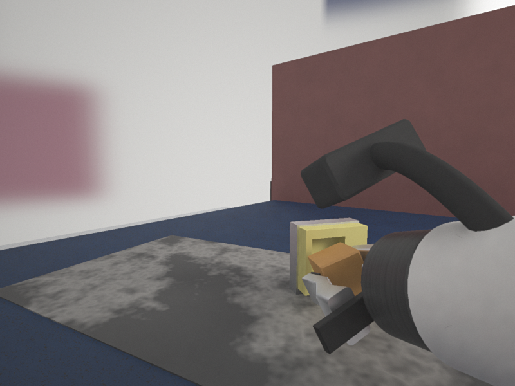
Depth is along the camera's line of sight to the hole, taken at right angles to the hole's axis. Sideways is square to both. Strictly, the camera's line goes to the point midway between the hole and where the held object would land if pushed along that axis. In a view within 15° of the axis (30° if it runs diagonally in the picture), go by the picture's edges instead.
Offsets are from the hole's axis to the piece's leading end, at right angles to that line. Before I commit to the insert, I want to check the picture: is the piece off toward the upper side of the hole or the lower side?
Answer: It's off toward the lower side in the picture.
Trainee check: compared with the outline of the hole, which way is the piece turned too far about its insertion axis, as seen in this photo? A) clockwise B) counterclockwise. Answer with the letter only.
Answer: B
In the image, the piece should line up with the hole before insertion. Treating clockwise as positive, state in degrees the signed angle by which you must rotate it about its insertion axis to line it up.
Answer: +21.4°
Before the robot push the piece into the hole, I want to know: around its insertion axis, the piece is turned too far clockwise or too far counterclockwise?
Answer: Too far counterclockwise
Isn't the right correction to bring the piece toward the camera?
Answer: No
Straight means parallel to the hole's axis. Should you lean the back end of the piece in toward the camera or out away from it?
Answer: away
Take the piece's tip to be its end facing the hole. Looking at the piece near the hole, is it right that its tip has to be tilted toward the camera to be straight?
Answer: Yes
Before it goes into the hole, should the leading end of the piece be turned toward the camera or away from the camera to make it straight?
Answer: toward
